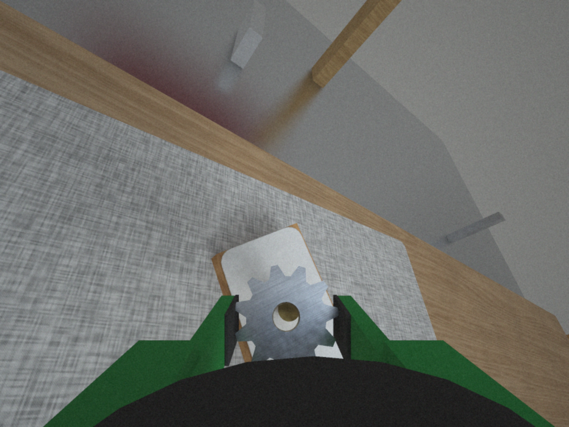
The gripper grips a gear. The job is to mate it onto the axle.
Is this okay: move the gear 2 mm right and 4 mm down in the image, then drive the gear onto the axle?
Not yet. That move goes the wrong way. Move the gear 2 mm right and 4 mm up in the image. Then slide it straight on.

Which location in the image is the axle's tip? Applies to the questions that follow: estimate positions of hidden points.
[289, 309]

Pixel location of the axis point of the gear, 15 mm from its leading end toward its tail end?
[286, 316]

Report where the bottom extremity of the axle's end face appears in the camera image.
[289, 321]

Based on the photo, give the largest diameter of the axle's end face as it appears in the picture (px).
23 px

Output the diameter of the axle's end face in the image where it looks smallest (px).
22 px

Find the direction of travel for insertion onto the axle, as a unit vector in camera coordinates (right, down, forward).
[0.00, 0.34, 0.94]

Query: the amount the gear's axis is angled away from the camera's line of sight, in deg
0.9°

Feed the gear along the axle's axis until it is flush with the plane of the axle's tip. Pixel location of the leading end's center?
[285, 317]
